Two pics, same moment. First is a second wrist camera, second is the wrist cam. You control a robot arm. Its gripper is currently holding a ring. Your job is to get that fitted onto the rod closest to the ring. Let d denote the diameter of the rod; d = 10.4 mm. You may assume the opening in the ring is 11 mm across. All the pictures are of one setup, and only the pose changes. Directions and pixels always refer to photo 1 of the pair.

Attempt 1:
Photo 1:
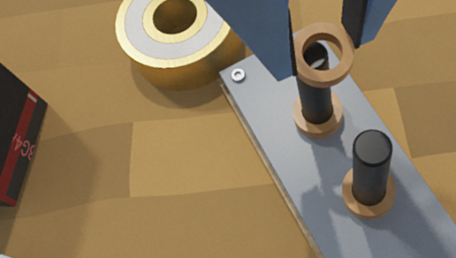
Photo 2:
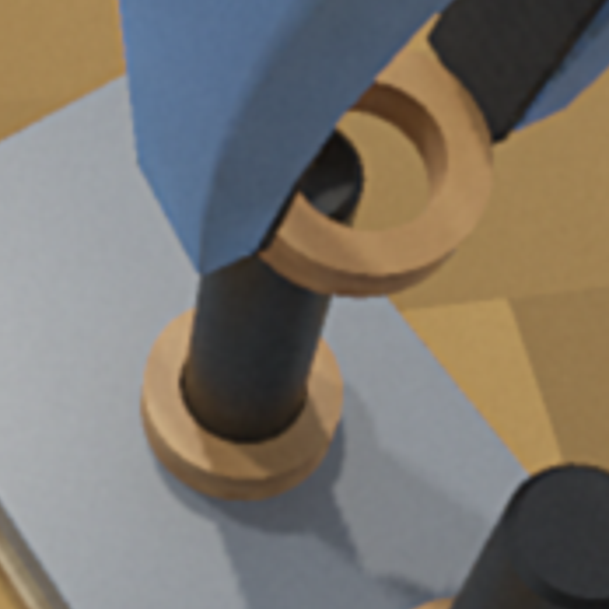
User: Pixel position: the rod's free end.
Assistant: (309, 54)

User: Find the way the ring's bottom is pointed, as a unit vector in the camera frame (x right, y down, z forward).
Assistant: [0.00, 0.34, 0.94]

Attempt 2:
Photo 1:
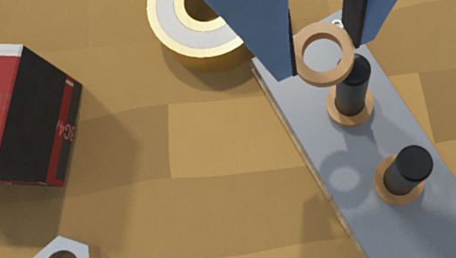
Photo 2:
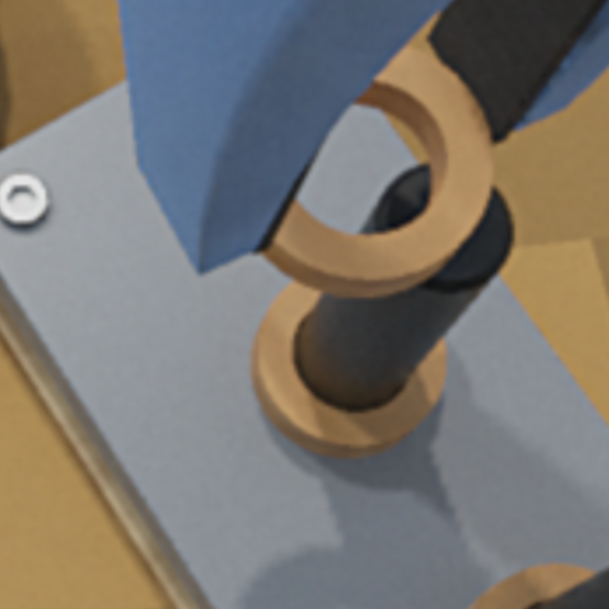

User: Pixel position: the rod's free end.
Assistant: (353, 68)

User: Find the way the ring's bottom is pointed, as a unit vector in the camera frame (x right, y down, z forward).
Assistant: [0.06, 0.26, 0.96]

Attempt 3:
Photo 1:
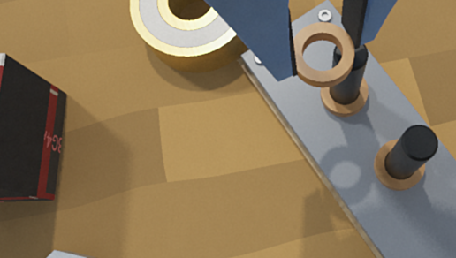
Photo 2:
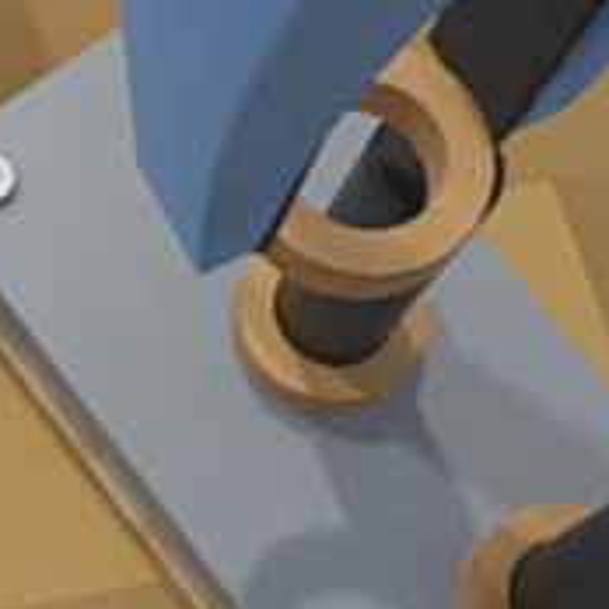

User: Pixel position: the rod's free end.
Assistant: (351, 53)

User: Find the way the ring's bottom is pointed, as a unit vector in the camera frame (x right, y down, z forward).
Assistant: [0.00, 0.34, 0.94]

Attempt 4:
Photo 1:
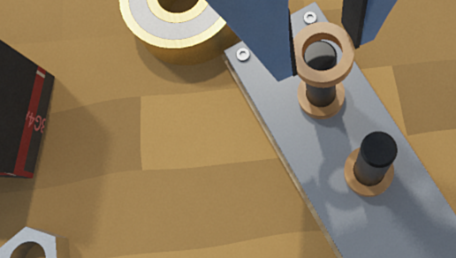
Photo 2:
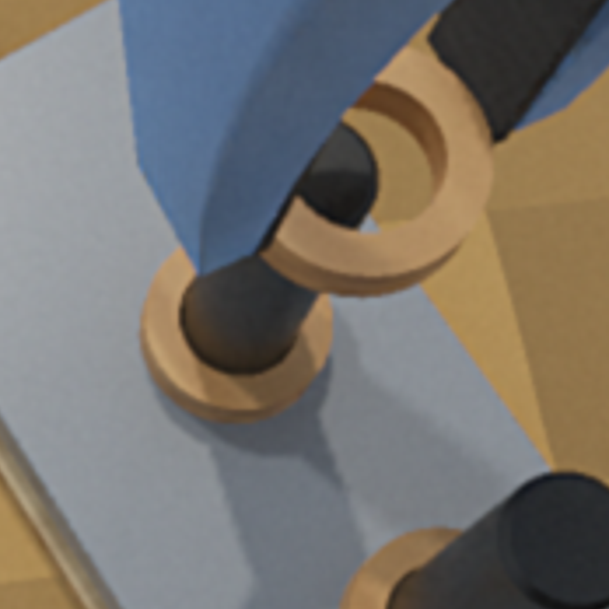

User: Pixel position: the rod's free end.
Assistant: (319, 55)

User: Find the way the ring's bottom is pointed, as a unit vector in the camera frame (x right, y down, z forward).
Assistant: [0.05, 0.31, 0.95]
